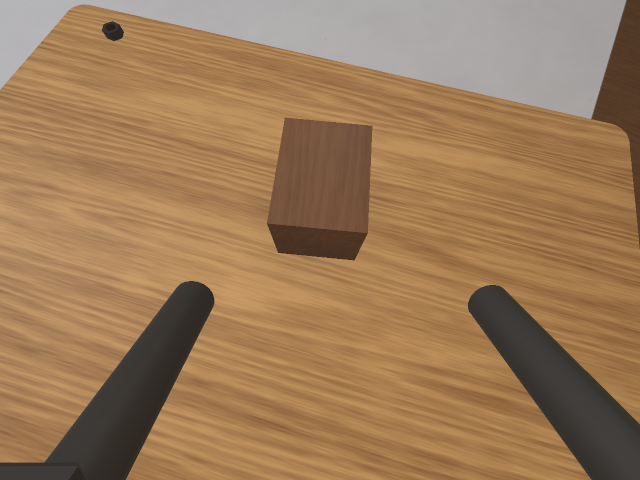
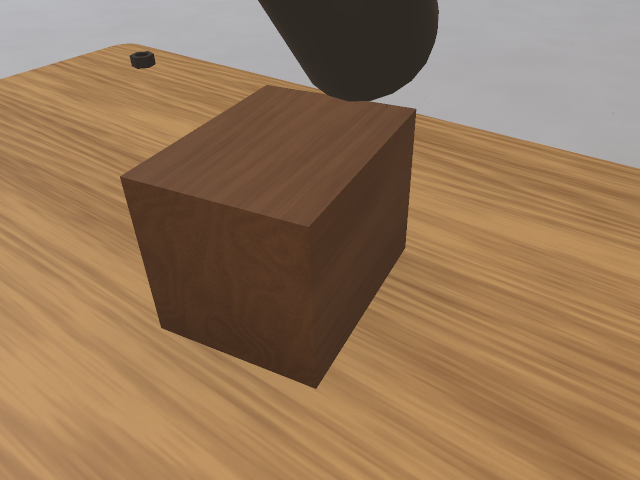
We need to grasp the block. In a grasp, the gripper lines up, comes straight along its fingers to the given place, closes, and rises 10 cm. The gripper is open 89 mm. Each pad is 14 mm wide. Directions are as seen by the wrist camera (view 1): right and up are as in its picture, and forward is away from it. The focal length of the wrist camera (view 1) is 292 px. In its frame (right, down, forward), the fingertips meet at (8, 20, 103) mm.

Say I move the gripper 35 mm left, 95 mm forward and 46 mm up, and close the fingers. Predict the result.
A finger hits the block on the way in.

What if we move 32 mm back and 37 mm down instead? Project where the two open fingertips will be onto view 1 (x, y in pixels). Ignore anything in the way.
(167, 475) and (533, 475)

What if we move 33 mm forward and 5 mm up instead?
(240, 271) and (431, 273)

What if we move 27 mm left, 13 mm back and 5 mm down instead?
(113, 321) and (402, 324)

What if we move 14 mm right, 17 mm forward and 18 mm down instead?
(265, 330) and (480, 333)

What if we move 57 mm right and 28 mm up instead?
(377, 215) and (626, 219)

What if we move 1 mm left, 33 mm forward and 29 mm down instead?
(239, 344) and (430, 345)

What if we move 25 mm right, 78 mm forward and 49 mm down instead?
(301, 351) and (444, 352)
